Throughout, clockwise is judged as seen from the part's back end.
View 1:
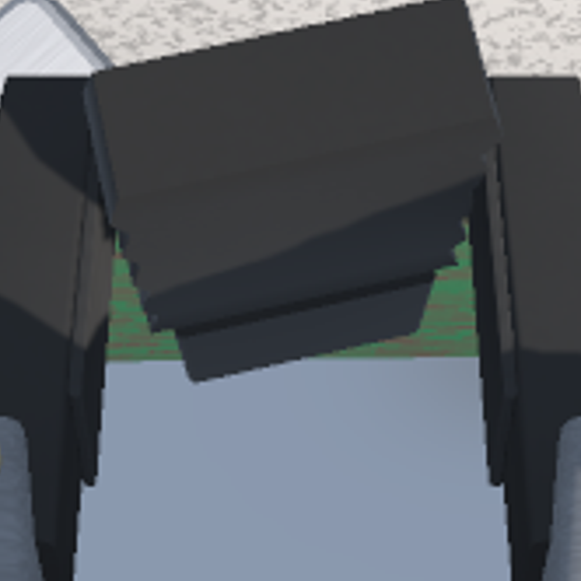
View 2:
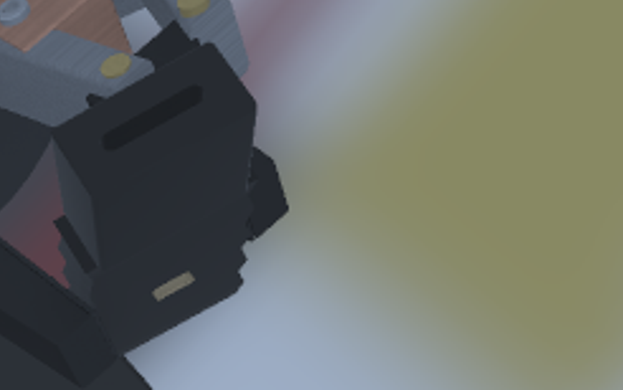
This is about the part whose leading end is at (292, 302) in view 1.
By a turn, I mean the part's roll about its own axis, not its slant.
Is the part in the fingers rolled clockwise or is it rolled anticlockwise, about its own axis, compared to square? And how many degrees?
13° anticlockwise
